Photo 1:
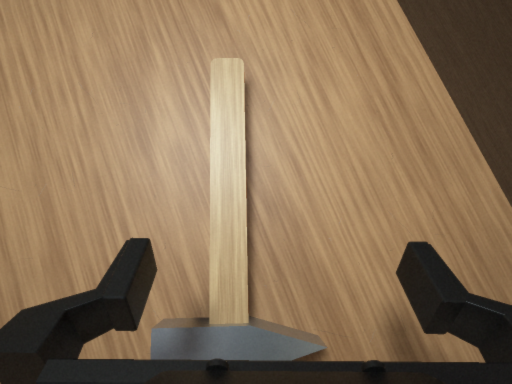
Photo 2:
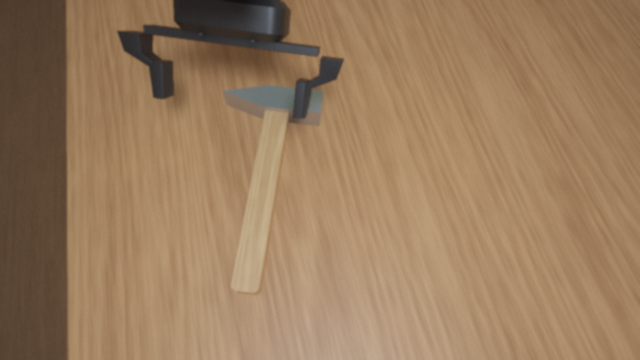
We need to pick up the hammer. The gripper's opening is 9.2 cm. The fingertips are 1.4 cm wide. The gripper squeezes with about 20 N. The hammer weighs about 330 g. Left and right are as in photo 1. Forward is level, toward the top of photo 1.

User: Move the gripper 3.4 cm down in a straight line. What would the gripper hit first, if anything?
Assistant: Nothing
